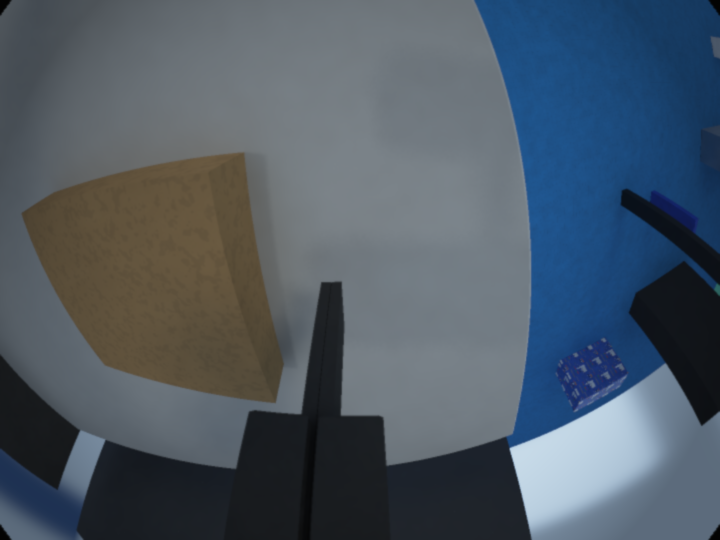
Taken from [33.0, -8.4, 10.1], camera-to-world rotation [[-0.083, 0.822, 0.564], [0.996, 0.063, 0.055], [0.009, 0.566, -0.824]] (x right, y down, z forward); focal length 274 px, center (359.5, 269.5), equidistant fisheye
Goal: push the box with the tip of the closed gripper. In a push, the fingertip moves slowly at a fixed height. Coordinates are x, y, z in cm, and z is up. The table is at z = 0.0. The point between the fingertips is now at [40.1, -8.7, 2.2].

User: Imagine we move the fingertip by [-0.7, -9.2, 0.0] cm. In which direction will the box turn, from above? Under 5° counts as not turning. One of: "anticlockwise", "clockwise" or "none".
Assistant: anticlockwise
